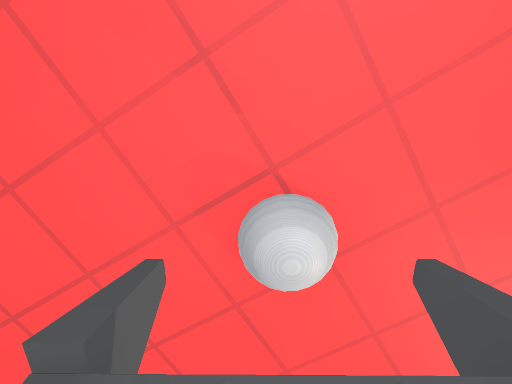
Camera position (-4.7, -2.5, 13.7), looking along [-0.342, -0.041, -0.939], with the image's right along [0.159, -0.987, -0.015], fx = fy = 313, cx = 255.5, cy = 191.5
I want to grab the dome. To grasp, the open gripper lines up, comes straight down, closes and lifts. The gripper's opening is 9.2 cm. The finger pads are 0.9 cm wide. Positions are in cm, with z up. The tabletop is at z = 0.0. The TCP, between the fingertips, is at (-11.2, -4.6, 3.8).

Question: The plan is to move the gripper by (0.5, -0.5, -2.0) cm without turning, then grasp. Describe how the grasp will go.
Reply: It slips out of the fingers as they lift.

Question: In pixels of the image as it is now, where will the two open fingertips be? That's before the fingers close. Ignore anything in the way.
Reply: (191, 234) and (408, 233)

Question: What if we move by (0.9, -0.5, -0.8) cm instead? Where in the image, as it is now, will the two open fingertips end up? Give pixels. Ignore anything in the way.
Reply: (184, 239) and (423, 239)

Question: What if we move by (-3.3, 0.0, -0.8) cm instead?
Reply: (165, 324) and (380, 324)

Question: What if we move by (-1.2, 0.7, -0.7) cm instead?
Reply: (150, 281) and (378, 281)

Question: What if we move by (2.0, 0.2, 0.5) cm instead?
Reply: (158, 228) and (435, 227)

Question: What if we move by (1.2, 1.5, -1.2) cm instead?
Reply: (137, 221) and (373, 220)

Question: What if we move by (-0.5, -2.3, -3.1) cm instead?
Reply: (231, 247) and (427, 247)
